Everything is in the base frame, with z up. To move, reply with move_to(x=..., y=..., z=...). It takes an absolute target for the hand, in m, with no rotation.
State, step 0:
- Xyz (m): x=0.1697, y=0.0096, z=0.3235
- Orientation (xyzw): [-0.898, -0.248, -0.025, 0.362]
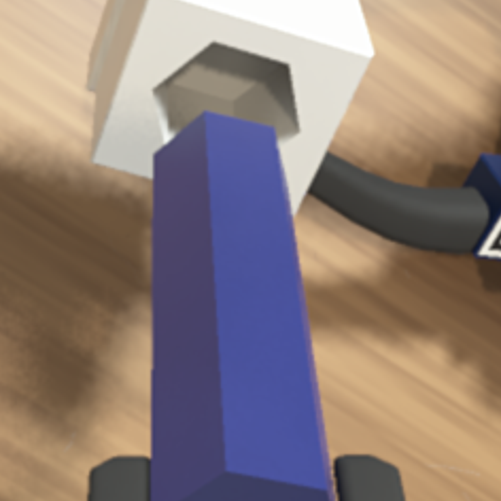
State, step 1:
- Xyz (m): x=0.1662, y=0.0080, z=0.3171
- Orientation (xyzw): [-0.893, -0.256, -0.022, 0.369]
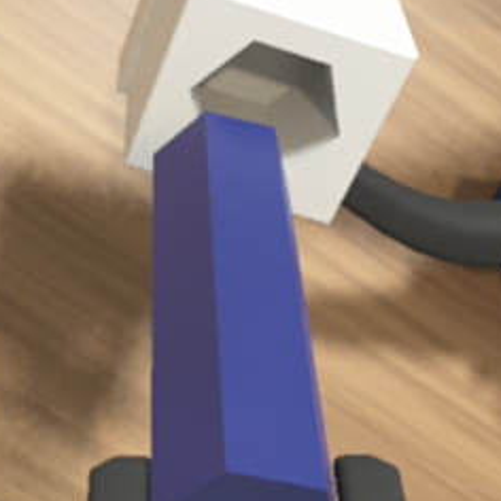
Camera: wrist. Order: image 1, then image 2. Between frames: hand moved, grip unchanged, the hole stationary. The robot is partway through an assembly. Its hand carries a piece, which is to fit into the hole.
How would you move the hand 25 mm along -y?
move_to(x=0.1662, y=-0.0170, z=0.3171)
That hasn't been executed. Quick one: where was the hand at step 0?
x=0.1697, y=0.0096, z=0.3235
